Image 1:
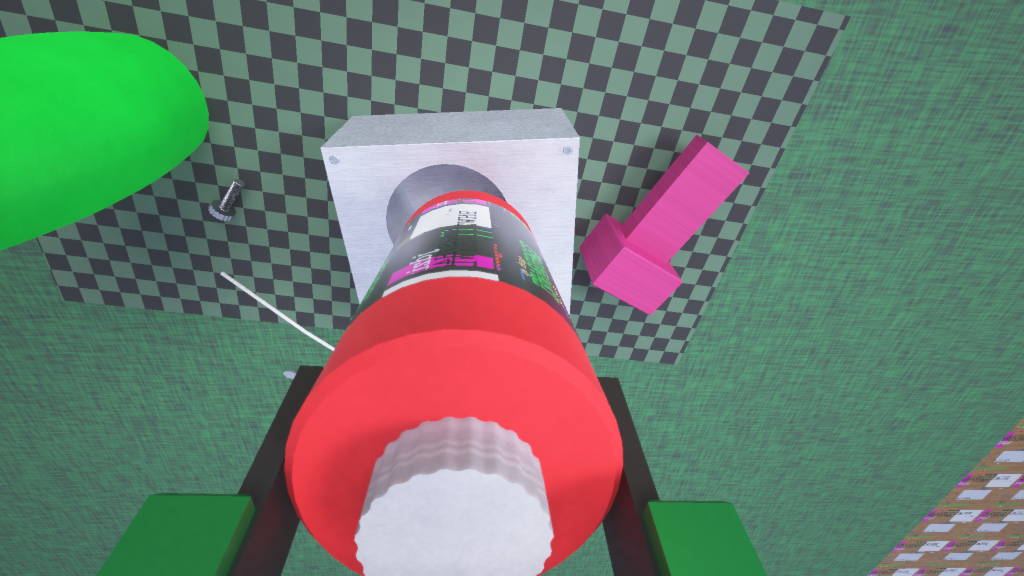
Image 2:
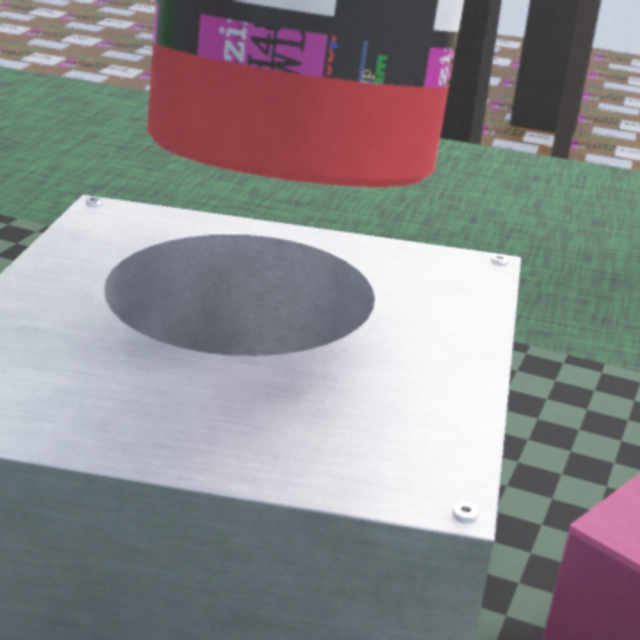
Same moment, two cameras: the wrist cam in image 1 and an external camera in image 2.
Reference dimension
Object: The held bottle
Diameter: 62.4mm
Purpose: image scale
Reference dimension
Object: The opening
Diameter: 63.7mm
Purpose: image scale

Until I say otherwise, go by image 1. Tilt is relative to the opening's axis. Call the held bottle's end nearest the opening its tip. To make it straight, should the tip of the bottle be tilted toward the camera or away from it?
The tip should be tilted 11.6° toward the camera.
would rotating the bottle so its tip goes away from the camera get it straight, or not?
no
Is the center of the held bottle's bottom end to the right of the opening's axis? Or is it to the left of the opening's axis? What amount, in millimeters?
right, 10.6 mm
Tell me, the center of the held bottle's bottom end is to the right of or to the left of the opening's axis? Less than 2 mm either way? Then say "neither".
right
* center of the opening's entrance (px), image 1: [449, 225]
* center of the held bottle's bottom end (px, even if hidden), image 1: [468, 258]
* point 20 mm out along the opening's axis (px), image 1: [446, 243]
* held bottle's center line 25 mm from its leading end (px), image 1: [467, 278]
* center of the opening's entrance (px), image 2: [241, 288]
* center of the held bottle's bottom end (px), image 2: [291, 157]
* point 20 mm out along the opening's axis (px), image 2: [243, 209]
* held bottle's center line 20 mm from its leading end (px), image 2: [302, 61]
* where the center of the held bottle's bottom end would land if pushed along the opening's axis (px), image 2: [284, 297]
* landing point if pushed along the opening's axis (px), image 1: [470, 226]
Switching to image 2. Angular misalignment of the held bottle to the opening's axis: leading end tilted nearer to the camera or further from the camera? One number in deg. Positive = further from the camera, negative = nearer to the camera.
-10.8
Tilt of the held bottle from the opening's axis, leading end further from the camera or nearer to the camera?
nearer
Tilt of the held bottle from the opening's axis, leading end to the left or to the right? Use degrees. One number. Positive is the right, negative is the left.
-4.2
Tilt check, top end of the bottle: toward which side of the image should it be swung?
Left
